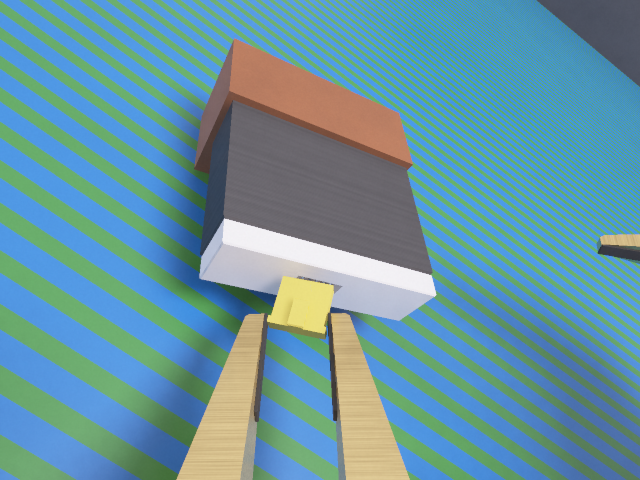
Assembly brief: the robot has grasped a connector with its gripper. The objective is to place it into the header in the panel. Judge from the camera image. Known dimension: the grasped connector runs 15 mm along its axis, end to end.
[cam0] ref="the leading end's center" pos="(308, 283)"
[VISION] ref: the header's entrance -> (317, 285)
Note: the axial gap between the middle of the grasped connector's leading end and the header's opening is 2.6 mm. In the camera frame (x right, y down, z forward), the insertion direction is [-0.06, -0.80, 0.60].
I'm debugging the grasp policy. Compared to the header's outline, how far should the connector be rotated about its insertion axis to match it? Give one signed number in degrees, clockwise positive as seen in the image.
32°
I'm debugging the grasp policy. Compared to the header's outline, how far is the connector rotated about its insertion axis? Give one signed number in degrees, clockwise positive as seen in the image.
-32°
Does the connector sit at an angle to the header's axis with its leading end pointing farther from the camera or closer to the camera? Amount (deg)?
6 degrees closer
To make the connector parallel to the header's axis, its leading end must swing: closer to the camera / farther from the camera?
Farther
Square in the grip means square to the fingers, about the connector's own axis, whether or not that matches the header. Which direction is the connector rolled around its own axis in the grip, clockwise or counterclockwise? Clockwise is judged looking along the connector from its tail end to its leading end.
Counterclockwise
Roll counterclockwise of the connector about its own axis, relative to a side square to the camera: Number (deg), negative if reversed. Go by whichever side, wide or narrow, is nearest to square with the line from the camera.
10
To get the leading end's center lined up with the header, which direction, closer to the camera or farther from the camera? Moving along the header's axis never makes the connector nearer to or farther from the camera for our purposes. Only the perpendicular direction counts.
Farther
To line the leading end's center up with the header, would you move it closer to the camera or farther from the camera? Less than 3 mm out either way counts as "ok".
Farther
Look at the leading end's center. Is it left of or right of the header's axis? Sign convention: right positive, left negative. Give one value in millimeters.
-3
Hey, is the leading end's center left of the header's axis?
Yes
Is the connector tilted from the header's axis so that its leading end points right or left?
Right
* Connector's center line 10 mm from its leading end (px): (300, 314)
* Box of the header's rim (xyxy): [290, 275, 342, 293]
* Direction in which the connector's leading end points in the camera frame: [0.23, -0.84, 0.49]
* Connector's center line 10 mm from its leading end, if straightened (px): (310, 313)
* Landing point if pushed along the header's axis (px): (308, 276)
